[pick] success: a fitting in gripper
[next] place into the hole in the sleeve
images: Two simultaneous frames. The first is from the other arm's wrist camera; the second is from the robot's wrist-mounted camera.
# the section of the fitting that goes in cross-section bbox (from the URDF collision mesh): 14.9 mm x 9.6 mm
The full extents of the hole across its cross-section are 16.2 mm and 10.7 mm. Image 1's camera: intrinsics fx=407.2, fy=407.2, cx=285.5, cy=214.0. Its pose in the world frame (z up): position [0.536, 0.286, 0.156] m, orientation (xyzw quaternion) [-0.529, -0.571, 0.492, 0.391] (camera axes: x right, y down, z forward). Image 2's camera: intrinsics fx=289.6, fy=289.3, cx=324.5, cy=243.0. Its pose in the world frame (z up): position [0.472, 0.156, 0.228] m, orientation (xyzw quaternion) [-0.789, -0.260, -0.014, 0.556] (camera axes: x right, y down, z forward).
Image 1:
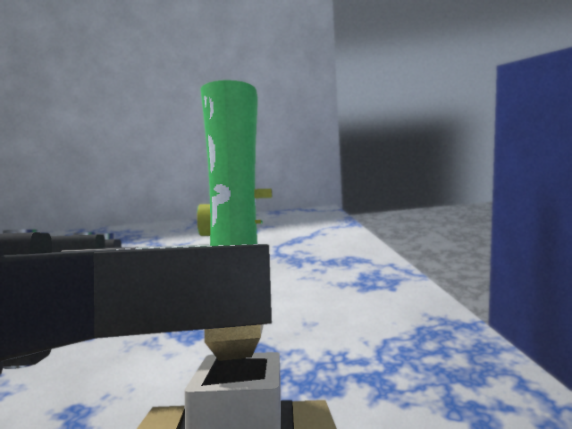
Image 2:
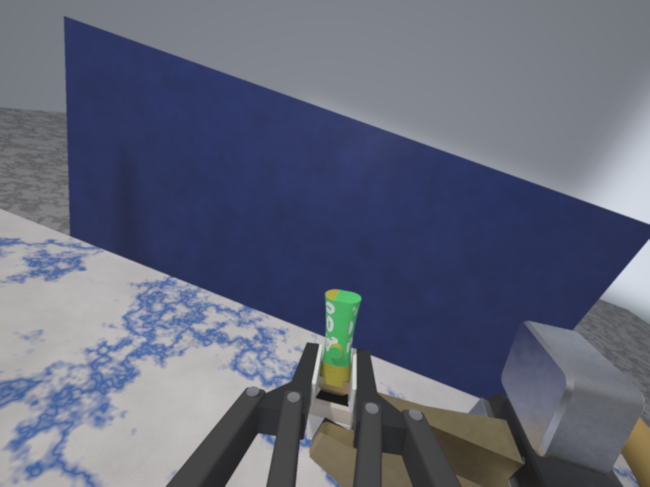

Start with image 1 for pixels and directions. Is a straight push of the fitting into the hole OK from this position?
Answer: Yes. It's lined up and straight, so slide it straight in.
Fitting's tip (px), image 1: (237, 353)
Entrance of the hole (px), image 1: (237, 369)
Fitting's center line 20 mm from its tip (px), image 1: (234, 247)
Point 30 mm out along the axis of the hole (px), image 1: (233, 210)
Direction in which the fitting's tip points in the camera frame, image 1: [0.04, 1.00, -0.05]
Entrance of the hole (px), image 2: (333, 393)
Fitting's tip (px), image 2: (333, 388)
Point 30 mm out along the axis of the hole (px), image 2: (339, 341)
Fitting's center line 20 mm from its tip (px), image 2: (337, 354)
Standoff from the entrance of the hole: 2.9 mm
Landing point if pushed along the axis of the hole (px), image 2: (333, 393)
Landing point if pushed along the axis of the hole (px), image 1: (238, 368)

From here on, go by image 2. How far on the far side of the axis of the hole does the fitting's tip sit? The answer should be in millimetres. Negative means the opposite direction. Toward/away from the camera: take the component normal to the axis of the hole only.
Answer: 0.1
